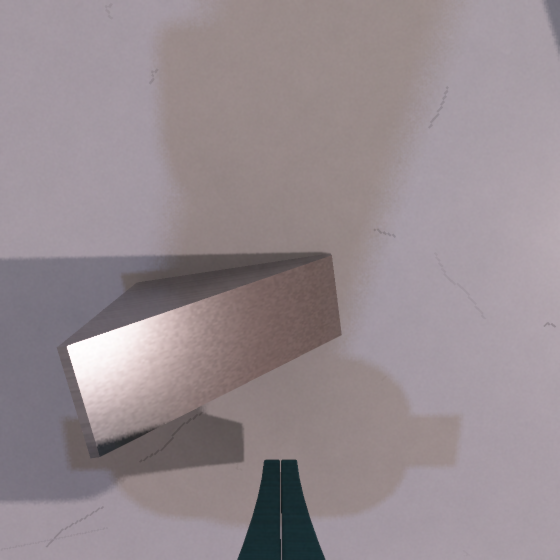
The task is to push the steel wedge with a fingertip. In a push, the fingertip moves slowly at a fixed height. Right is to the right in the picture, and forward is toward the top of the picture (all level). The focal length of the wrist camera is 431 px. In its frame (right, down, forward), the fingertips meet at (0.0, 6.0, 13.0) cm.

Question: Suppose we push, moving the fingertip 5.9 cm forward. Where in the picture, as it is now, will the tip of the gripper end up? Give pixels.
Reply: (280, 291)

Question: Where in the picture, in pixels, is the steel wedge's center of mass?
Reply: (203, 331)

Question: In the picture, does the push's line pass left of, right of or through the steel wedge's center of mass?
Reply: Right of it

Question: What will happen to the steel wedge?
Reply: It slides, and turns counterclockwise by about 45° (seen from above).
